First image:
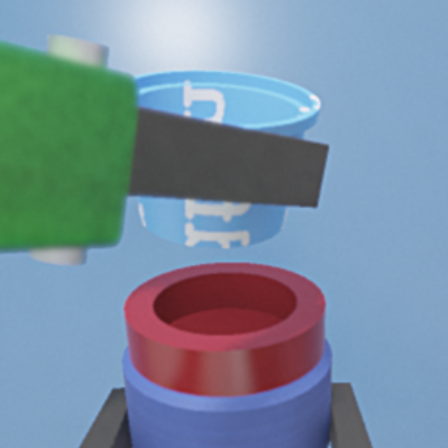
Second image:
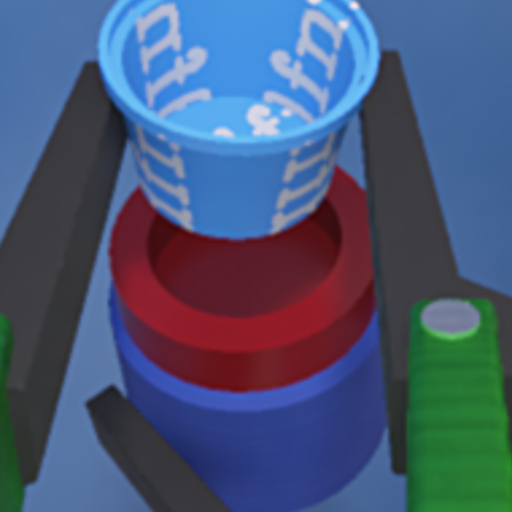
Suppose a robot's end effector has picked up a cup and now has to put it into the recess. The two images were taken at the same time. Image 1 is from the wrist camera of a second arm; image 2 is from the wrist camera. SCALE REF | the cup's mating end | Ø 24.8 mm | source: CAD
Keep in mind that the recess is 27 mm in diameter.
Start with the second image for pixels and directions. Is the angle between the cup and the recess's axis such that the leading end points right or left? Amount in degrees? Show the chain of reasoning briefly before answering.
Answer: Leading end at (234, 163)
20 mm back along its center line: (239, 45)
If it were straight, that would be at (222, 45)
The difference has a component of 16.9 px right
At about 8.51 px/mm, that's 16.9 / 8.51 = 2.0 mm
Its tail end leans asin(2.0 / 20) = 6° that way, so its leading end points left
Answer: 6 deg left
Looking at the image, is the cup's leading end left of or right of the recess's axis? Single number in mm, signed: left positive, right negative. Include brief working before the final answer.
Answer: Leading end at (234, 163), recess at (244, 237)
Gap along the axis ≈ 16.9 mm
Pushed straight in, it lands at (243, 249)
Its miss has a component of 2.0 px left
Scale that way ≈ 7.3 px/mm
Offset = 2.0 / 7.3 = 0.3 mm
Answer: 0.3
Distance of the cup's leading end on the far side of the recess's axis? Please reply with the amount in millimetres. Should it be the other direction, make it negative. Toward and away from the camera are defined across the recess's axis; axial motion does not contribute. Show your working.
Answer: The second image: leading end at (234, 163), recess at (244, 237)
The first image: leading end at (213, 216), recess at (225, 301)
Let g be the gap along the axis, d the offset away from the second image's camera, and s the offset to the right in the second image
s ≈ -0.3 mm
In the second image it looks 9.5 mm out along the axis: 0.65 g + 0.76 d = 9.5
In the first image it looks 14.6 mm out along the axis: 0.9 g + 0.35 d - 0.26 s = 14.6
Solving: g = 16.9 mm, d = -1.9 mm
Answer: -1.9
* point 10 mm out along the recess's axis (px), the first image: (223, 251)
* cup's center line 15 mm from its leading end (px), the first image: (215, 129)
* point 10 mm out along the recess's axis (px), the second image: (239, 188)
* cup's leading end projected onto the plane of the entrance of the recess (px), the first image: (217, 305)
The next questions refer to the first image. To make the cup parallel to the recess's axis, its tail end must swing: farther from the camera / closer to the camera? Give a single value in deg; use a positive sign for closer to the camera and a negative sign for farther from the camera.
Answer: -4
